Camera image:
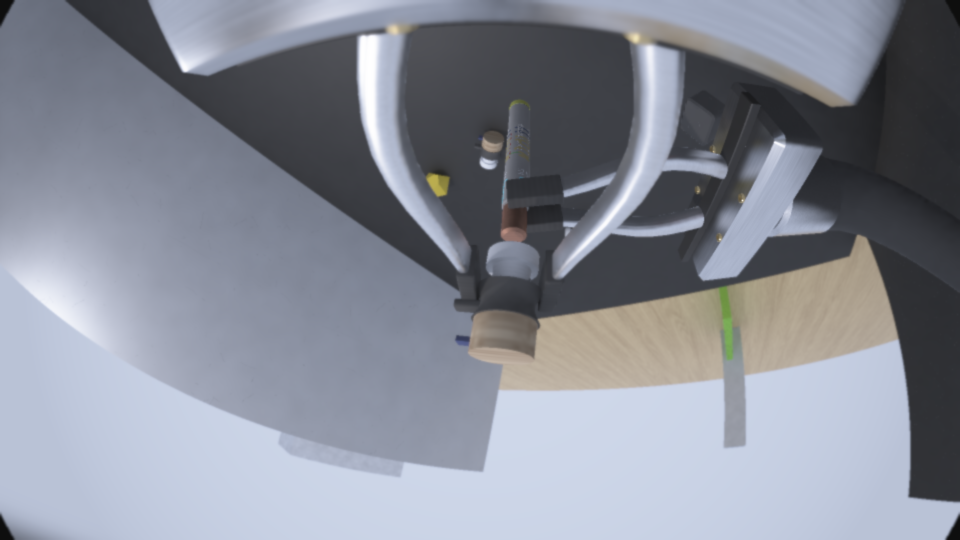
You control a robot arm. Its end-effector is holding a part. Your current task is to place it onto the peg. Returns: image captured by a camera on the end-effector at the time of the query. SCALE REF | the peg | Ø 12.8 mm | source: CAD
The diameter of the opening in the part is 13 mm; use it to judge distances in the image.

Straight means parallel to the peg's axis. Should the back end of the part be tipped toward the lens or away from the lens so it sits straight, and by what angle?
Toward the lens, 2°
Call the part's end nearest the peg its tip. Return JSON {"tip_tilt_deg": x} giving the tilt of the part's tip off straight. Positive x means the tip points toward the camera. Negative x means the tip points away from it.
{"tip_tilt_deg": 2}
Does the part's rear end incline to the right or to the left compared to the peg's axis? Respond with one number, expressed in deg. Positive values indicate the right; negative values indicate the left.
-3
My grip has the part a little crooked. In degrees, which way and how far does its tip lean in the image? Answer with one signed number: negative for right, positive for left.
-3°
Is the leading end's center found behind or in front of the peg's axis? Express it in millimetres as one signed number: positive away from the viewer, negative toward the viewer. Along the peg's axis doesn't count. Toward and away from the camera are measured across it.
-4.4
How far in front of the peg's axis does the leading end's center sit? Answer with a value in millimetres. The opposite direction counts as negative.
4.4
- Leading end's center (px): (513, 255)
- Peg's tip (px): (513, 237)
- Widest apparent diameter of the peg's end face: 20 px
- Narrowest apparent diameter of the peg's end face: 12 px
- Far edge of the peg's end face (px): (513, 243)
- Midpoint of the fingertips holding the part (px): (508, 295)
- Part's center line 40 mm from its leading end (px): (503, 338)
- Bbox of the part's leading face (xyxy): [488, 240, 539, 267]
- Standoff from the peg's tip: 13.2 mm
